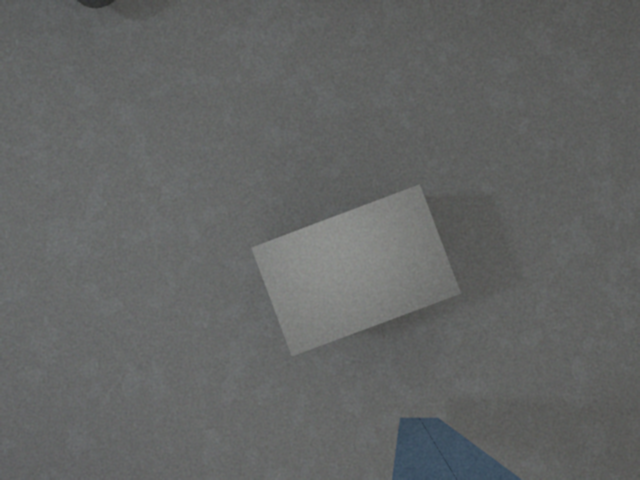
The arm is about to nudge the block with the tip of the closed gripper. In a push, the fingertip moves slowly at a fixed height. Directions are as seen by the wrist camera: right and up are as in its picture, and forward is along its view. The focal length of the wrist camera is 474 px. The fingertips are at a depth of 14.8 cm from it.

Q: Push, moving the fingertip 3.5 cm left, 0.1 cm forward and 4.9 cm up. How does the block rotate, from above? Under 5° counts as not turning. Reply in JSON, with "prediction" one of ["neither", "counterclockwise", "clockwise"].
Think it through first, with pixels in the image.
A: The push goes from (417, 436) to (305, 278).
In the image, it goes mostly up.
The center of mass is at (352, 267).
The push's line passes left of the center of mass.
Pushing up, left of the center of mass, turns it clockwise.
Answer: {"prediction": "clockwise"}

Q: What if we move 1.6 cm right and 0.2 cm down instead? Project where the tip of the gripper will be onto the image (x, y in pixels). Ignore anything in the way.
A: (468, 442)

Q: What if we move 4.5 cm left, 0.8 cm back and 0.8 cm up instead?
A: (272, 419)

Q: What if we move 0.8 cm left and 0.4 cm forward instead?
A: (391, 431)
